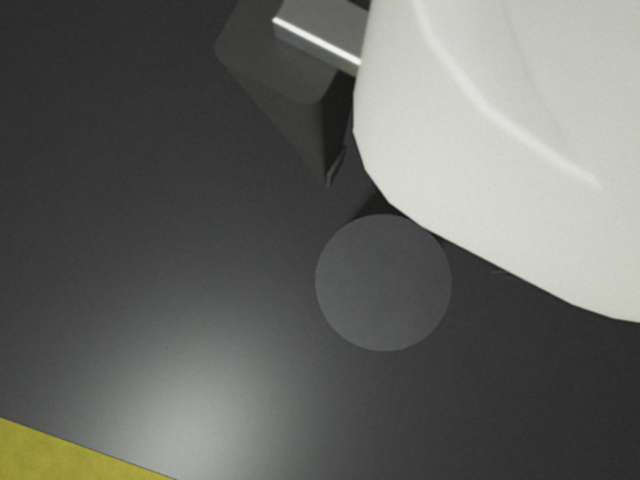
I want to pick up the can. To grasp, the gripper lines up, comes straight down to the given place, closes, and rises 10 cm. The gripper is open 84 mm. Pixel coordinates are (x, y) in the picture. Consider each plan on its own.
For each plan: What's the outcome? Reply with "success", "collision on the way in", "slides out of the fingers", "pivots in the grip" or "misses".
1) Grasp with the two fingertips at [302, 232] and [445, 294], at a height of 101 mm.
success
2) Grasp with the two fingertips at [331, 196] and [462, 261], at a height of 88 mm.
slides out of the fingers
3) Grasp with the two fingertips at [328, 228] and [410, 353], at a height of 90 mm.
success
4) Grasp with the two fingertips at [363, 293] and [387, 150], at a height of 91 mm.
collision on the way in
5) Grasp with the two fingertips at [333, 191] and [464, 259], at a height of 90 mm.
slides out of the fingers
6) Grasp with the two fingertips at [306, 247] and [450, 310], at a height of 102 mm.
success
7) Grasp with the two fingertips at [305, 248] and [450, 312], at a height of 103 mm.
success
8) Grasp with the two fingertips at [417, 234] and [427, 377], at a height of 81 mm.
slides out of the fingers
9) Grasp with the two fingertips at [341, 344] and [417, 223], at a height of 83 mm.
success
